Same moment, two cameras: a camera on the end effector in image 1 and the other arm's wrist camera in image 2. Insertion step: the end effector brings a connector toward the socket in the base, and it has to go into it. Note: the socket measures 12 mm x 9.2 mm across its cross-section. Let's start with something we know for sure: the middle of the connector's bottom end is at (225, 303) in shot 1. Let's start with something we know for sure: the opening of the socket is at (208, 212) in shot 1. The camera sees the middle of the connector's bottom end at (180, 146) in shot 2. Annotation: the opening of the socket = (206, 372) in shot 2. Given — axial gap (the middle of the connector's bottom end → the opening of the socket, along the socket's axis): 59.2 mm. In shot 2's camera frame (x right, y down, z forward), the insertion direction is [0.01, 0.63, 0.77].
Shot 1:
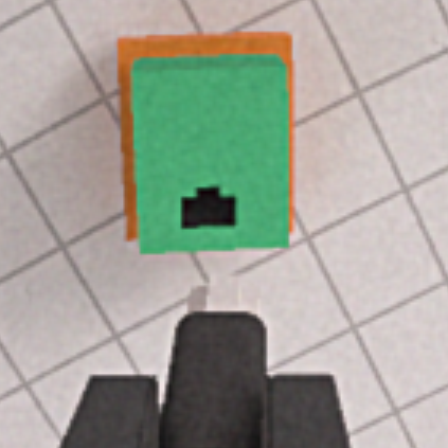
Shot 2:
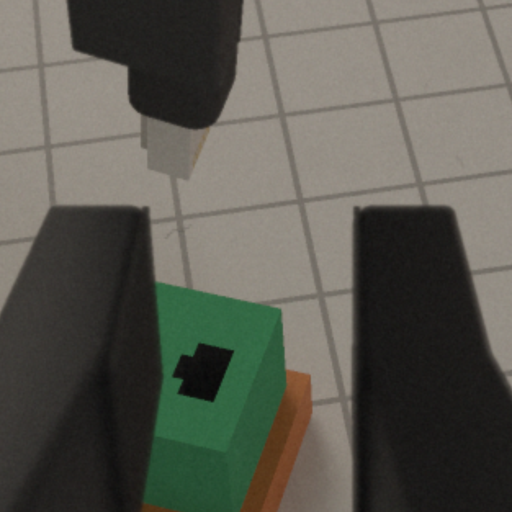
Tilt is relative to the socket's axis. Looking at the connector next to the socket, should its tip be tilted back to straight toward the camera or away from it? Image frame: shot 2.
Its tip should be tilted back toward the camera.
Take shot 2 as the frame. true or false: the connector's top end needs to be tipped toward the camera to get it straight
false
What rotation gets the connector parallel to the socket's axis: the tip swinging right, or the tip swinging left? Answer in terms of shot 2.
Right
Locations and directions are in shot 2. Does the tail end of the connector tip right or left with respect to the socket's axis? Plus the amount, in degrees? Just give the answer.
5° right
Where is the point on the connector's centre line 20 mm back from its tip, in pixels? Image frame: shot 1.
(220, 364)
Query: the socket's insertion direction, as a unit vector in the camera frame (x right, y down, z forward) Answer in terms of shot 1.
[-0.10, -0.42, 0.90]
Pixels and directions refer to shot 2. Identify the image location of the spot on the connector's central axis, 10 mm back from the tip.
(181, 107)
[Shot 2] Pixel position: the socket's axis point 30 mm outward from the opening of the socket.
(192, 267)
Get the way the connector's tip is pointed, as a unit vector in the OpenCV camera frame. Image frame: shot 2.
[-0.11, 0.51, 0.85]
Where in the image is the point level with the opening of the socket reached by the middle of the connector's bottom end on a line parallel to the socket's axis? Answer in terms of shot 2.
(209, 370)
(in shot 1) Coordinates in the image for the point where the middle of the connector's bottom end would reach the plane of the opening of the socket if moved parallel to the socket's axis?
(210, 214)
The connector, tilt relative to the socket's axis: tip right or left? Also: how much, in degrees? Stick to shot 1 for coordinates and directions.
6° right
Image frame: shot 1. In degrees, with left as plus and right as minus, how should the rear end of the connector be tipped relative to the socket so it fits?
-6°
